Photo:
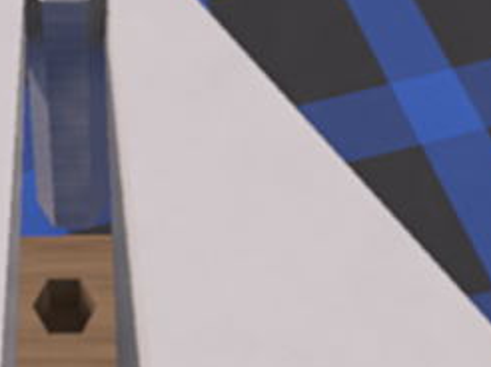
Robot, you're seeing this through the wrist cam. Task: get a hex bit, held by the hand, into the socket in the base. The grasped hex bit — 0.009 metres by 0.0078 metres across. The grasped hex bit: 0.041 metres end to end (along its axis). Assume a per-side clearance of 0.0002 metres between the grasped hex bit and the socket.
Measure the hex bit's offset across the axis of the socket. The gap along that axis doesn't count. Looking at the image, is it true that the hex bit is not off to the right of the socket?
No

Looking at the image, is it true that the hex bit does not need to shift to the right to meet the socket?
Yes

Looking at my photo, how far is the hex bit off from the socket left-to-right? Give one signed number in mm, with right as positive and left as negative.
+1 mm

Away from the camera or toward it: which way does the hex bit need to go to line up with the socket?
toward

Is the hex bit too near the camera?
No

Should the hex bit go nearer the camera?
Yes

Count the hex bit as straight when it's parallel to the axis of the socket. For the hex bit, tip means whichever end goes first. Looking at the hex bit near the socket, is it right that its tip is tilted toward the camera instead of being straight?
Yes
